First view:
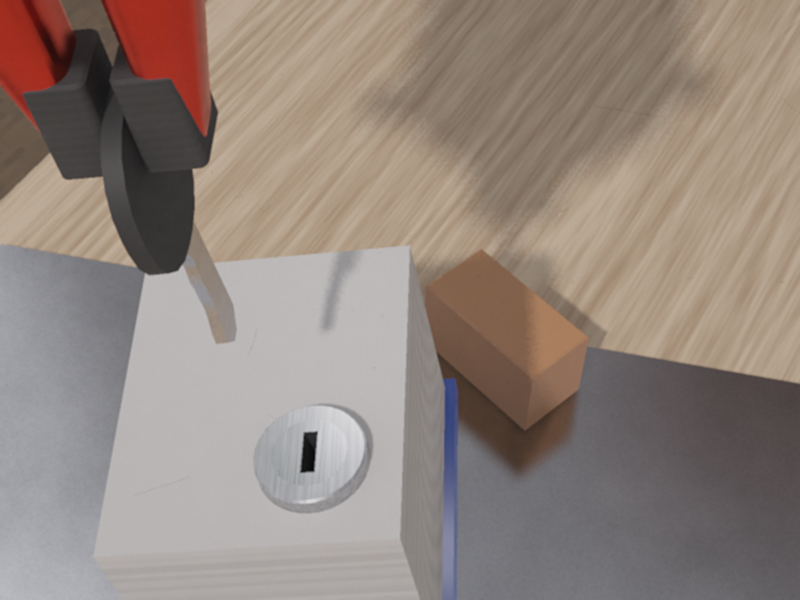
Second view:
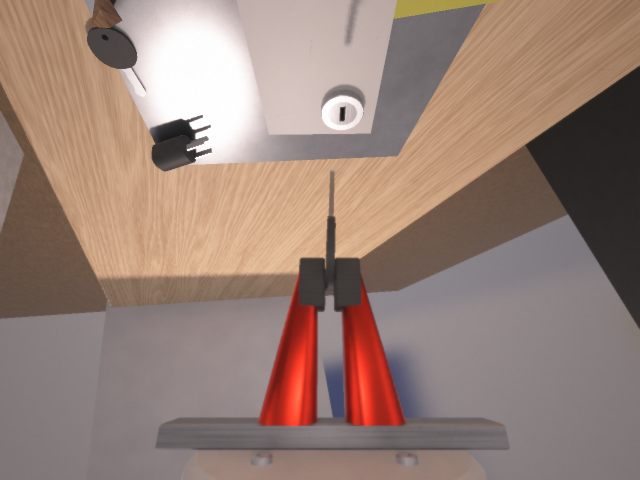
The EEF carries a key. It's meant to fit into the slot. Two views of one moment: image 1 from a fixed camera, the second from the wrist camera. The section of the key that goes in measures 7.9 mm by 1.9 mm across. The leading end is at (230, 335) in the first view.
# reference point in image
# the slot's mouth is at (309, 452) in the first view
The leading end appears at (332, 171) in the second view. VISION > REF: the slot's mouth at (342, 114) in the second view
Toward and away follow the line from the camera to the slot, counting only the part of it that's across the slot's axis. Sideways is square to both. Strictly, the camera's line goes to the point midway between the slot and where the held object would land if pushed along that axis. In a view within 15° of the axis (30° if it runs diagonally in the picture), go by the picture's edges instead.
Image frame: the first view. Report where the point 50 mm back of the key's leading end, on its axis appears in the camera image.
(120, 111)
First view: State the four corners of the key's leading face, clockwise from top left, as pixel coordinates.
(225, 330), (236, 329), (235, 341), (223, 342)
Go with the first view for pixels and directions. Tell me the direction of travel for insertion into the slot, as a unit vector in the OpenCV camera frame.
[0.17, 0.63, 0.76]
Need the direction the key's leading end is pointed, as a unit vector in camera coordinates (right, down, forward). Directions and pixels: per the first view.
[0.21, 0.62, 0.76]
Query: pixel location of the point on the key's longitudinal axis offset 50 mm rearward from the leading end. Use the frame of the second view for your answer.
(328, 285)
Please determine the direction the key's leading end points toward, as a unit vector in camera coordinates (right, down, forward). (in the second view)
[0.04, -0.91, 0.40]
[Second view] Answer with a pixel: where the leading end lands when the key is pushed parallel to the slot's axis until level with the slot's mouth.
(330, 113)
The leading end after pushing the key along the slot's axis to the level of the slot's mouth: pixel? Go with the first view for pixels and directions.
(279, 451)
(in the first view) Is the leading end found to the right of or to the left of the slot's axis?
Left
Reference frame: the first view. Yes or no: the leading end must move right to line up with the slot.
Yes
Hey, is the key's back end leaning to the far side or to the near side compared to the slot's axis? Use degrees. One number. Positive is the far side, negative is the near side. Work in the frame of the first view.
0.9
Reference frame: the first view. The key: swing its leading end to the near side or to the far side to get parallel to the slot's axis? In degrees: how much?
Far side, 0.9 deg
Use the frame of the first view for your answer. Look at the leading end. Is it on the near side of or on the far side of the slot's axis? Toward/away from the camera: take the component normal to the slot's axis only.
Far side
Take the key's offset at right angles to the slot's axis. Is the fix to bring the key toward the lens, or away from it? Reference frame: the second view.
Away from the lens, 1 mm.
